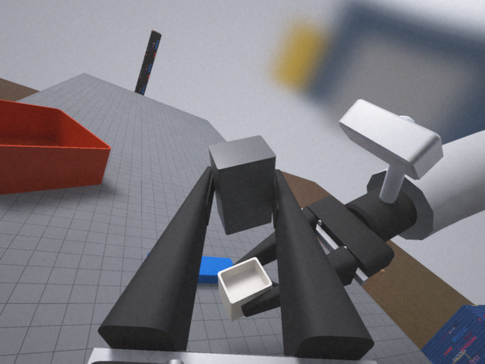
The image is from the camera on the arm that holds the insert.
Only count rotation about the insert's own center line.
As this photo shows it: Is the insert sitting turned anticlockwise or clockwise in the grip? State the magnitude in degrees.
20° anticlockwise
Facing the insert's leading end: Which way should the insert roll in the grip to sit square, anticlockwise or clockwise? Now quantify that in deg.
20° anticlockwise
